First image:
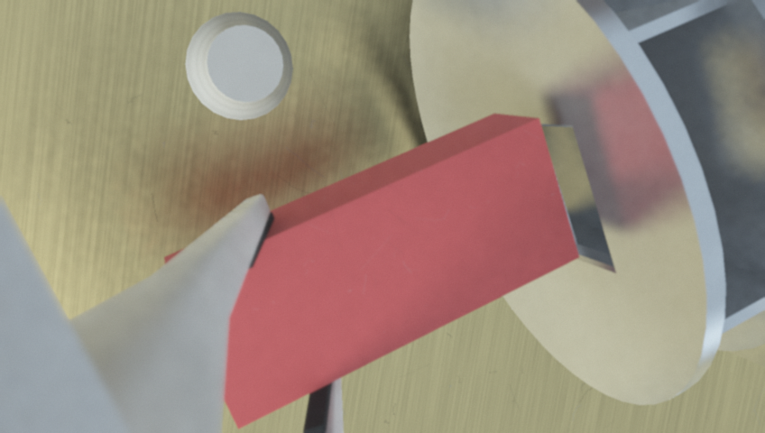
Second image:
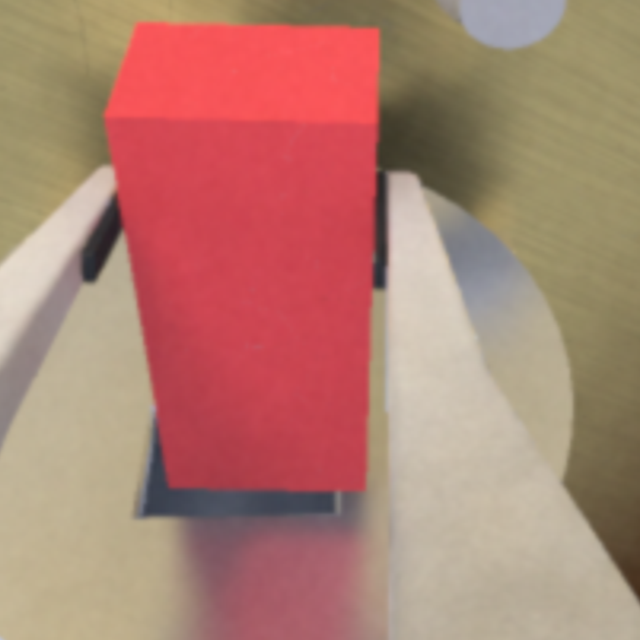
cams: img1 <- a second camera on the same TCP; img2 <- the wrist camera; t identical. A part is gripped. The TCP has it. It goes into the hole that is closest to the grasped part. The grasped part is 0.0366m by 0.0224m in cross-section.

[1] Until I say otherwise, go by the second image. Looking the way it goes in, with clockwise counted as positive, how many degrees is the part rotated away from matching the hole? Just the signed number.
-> +2
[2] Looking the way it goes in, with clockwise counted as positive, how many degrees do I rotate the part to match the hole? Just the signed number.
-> -2
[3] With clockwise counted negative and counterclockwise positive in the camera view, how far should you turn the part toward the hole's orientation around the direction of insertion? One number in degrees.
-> +2°
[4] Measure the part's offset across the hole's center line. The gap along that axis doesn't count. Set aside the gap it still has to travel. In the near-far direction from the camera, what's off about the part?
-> It's too near the camera.
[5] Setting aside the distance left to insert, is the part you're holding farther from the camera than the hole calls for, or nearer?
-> Nearer
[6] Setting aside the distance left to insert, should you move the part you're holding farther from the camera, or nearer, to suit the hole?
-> Farther
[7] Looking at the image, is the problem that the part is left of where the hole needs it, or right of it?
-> It's right of it.
